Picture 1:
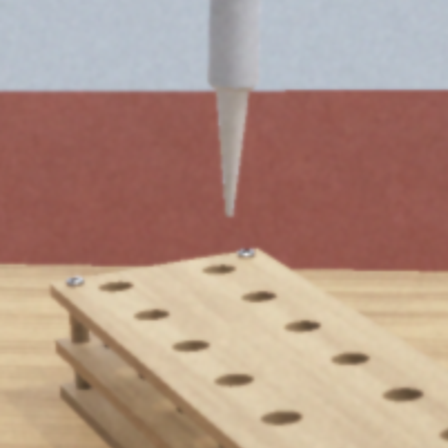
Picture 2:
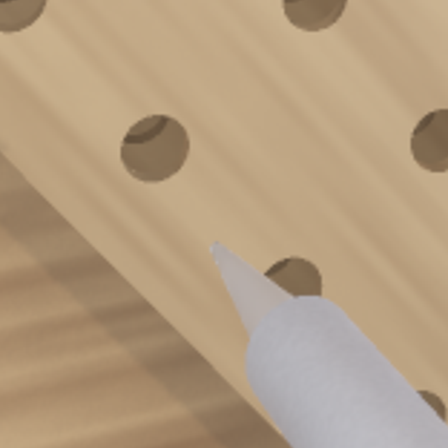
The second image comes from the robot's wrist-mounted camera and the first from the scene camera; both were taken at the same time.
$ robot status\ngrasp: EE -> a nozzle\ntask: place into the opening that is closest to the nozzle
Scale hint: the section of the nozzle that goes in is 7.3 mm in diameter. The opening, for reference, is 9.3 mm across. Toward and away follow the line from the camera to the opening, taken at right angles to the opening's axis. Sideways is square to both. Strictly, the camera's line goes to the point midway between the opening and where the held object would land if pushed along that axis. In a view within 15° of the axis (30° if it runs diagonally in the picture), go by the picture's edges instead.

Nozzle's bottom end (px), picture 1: [229, 215]
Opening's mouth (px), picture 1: [234, 380]
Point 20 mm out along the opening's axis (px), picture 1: [228, 295]
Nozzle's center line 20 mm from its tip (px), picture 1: [231, 126]
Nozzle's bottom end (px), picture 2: [216, 248]
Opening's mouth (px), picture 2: [155, 148]
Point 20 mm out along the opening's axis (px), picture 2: [180, 202]
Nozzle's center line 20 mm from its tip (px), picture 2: [270, 315]
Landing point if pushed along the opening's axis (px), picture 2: [161, 137]
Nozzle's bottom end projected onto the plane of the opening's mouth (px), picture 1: [239, 378]
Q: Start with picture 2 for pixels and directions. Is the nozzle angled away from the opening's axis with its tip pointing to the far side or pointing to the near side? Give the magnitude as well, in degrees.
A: 0°
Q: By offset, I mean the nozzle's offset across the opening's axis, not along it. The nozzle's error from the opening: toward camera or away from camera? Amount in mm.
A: Toward camera, 1.0 mm.
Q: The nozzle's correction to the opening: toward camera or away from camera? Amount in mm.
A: Away from camera, 1.0 mm.
